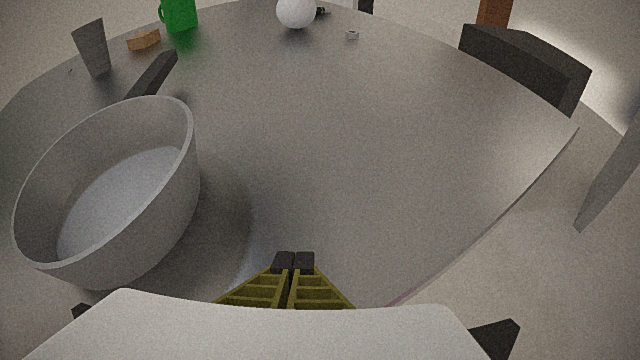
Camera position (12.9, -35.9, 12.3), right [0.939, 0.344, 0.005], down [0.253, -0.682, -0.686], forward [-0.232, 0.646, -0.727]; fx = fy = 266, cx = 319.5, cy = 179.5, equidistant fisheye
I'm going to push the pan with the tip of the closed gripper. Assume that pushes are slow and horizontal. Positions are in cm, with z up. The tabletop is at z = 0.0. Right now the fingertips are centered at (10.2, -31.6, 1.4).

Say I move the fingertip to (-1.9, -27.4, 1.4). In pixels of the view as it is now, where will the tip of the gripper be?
(166, 151)

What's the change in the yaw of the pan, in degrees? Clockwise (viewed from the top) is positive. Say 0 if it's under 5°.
-13
